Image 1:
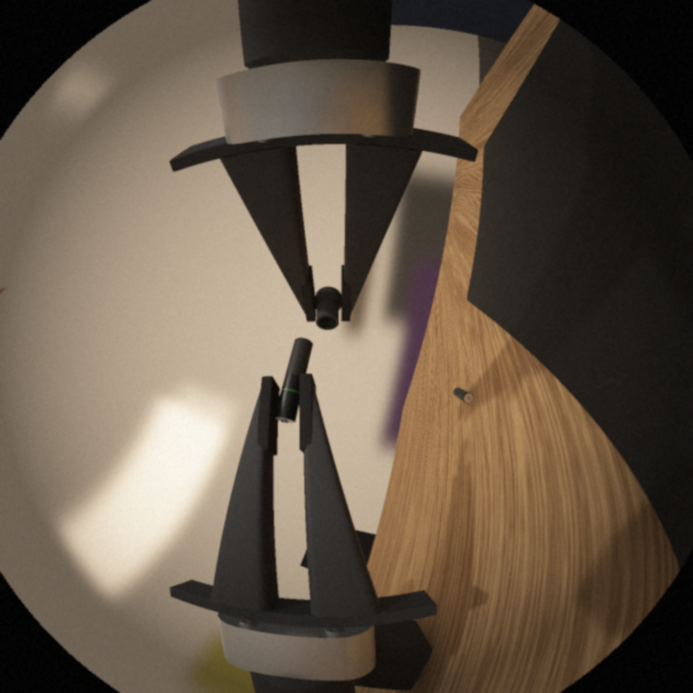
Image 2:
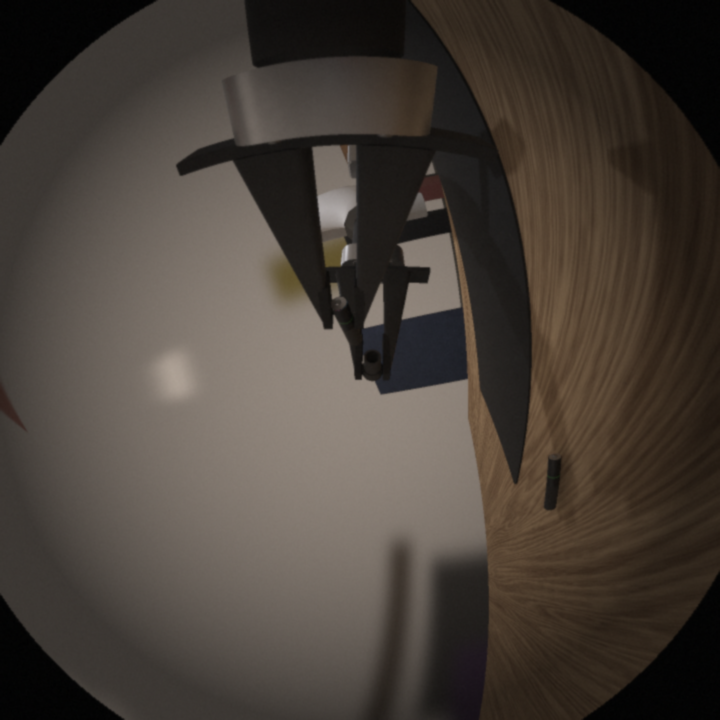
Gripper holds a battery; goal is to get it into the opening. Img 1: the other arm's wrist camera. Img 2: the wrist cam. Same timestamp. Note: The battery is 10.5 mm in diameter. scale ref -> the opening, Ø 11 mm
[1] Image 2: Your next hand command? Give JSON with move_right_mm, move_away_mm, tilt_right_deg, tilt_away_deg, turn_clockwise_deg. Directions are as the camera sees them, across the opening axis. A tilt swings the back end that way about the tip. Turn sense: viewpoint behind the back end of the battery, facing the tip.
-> {"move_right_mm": 12.0, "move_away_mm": -4.2, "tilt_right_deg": 10, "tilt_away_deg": 7, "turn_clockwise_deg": 0}
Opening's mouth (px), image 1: [327, 322]
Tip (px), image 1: [303, 342]
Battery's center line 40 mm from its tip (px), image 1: [286, 412]
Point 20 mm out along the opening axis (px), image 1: [326, 349]
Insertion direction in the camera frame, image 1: [0.00, -0.82, 0.57]
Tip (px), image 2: [355, 339]
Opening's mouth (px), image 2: [372, 356]
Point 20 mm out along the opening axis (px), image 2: [372, 341]
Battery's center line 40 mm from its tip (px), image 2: [340, 307]
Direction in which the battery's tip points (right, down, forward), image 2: [0.23, 0.38, 0.90]
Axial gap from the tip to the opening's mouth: 17 mm
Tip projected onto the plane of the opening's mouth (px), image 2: [356, 353]
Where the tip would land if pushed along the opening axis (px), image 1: [306, 319]
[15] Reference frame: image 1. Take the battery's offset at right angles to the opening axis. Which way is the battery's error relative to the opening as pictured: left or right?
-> Left
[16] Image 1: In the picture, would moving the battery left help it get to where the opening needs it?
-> No
